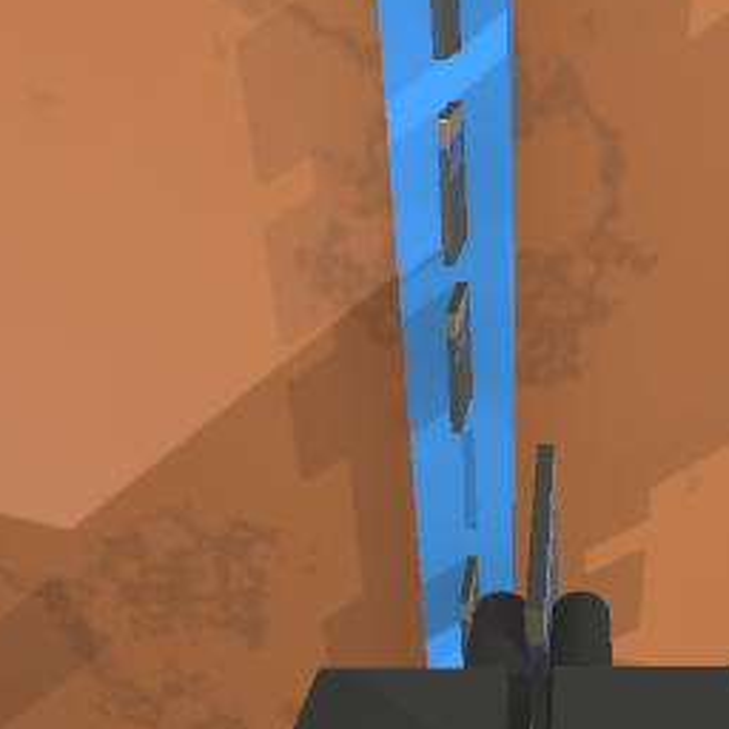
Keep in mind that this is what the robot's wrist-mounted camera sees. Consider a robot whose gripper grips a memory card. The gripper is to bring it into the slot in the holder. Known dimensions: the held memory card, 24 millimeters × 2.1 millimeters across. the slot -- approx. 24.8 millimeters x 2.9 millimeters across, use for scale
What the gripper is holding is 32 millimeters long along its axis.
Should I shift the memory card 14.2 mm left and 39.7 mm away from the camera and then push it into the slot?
Not yet. Swing the memory card's back end 6 degrees towards the camera, pivoting on its leading end. Twist it 2 degrees clockwise, as seen from its back end. Then make that move, and guide it straight in.
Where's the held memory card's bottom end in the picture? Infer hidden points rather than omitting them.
[548, 521]
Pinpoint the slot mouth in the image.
[469, 481]
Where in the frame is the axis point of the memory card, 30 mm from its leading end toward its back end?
[539, 681]
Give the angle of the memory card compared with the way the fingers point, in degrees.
10 degrees
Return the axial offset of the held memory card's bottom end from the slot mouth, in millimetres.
83.2 mm
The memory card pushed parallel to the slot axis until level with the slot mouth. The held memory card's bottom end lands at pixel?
[560, 323]
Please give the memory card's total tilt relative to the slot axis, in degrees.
6 degrees
